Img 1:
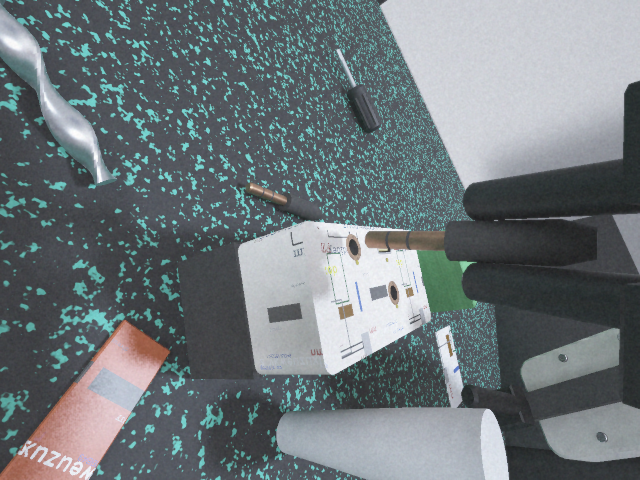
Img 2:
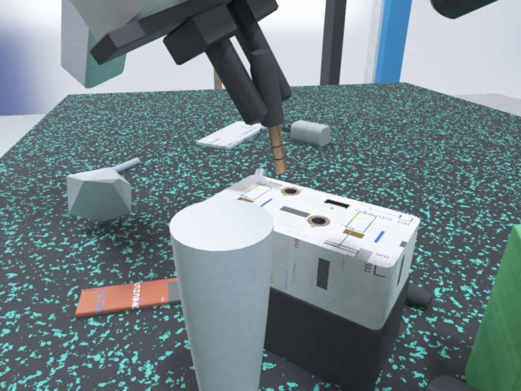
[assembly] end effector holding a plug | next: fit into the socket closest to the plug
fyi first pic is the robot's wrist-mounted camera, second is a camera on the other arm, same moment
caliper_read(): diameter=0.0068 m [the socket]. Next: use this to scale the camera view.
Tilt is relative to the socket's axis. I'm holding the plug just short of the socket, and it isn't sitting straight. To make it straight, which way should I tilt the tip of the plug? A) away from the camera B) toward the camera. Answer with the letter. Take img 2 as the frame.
B
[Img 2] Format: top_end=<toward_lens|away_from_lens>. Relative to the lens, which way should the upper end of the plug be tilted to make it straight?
top_end=away_from_lens
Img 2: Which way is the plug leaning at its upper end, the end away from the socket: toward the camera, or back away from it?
Toward the camera
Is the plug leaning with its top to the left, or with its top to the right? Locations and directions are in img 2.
Top to the left
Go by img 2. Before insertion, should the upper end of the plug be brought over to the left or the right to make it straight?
right
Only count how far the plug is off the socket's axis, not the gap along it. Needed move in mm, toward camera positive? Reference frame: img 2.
3.6 mm
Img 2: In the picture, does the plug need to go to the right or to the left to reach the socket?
It needs to go to the right.
